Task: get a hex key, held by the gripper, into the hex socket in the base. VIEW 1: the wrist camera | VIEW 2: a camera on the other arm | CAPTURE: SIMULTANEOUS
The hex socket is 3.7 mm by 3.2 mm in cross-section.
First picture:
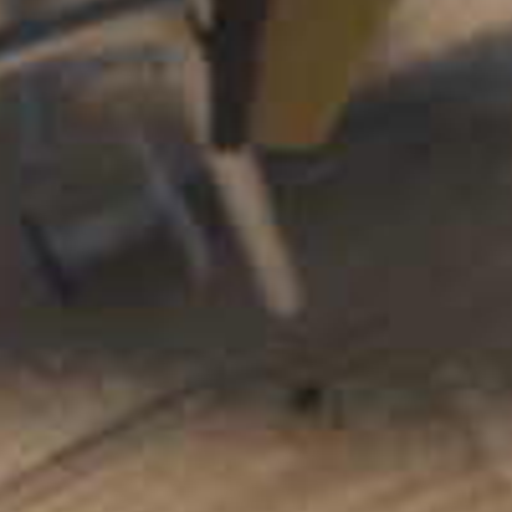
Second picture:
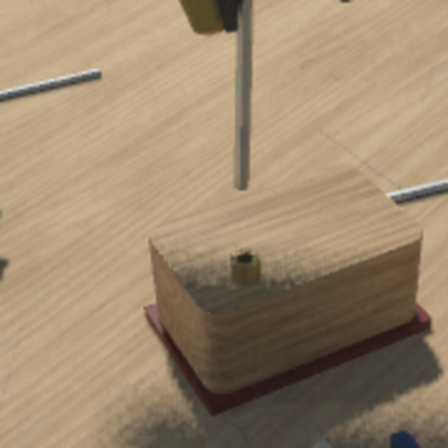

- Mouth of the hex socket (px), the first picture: [305, 398]
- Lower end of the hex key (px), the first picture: [284, 301]
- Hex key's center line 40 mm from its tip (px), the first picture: [178, 27]
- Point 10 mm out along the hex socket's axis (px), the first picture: [293, 347]
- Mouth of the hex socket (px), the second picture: [245, 258]
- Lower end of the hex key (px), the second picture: [241, 187]
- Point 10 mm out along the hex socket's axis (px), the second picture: [243, 219]
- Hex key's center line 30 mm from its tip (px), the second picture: [244, 47]
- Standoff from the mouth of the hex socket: 18.1 mm
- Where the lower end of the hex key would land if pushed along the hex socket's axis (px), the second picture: [244, 258]
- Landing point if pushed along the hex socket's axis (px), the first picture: [306, 397]

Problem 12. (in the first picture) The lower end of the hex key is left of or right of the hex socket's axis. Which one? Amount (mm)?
Right, 0.1 mm

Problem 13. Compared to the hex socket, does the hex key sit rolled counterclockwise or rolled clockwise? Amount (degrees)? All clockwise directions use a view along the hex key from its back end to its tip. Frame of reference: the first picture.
Can't tell exactly from this view: probably between 23 degrees clockwise and 18 degrees counterclockwise. A closer look or another angle would help.

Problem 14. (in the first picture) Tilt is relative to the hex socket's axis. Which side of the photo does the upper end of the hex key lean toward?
The left.

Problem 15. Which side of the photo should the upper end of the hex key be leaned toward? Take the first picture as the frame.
The right.

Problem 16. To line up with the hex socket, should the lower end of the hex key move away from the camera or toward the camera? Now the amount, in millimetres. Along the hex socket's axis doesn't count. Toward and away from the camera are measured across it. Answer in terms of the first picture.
0.0 mm
